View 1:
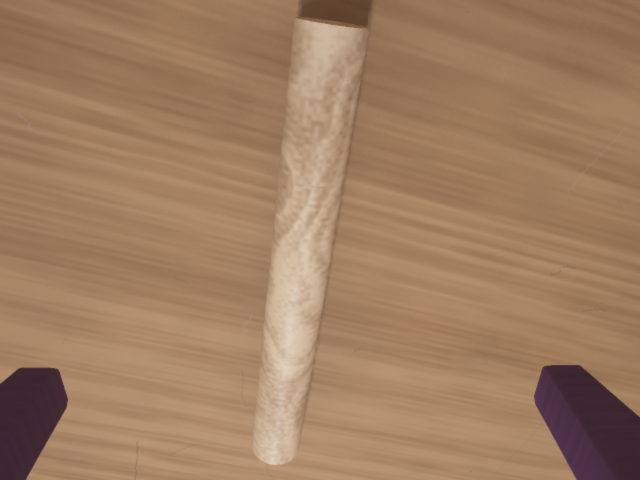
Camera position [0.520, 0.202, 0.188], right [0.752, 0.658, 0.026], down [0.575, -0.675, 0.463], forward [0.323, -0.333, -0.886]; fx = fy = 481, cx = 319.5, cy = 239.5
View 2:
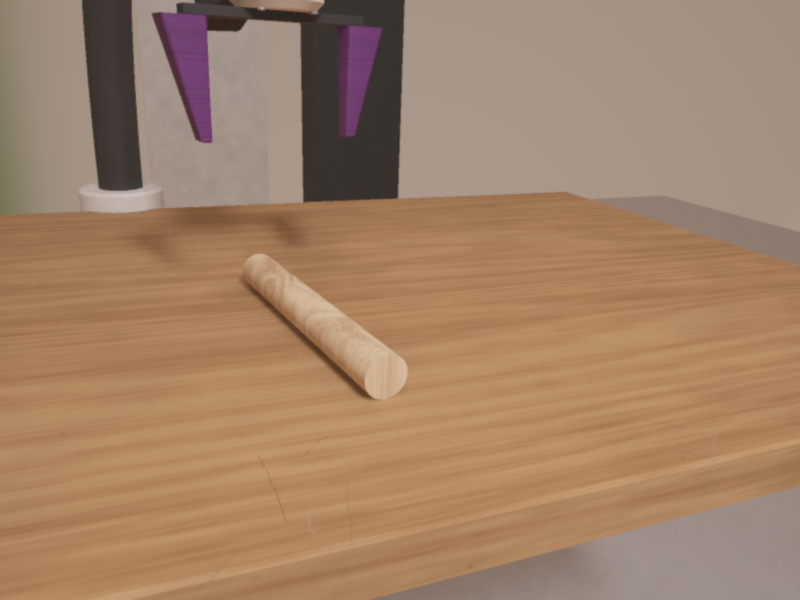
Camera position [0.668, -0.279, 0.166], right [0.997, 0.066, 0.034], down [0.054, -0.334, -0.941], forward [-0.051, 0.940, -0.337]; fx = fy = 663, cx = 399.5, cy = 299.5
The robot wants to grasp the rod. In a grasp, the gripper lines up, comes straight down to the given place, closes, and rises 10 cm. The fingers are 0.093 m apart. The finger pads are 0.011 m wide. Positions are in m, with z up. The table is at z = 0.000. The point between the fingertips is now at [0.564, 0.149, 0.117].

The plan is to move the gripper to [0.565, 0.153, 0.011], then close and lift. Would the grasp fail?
No

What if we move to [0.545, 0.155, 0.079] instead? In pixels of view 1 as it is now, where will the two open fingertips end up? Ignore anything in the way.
[72, 221] and [446, 222]

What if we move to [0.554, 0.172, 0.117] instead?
[72, 278] and [607, 278]

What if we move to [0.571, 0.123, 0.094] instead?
[80, 389] and [436, 386]

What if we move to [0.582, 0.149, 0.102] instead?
[161, 373] and [554, 371]

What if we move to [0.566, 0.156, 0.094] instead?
[128, 297] and [521, 297]
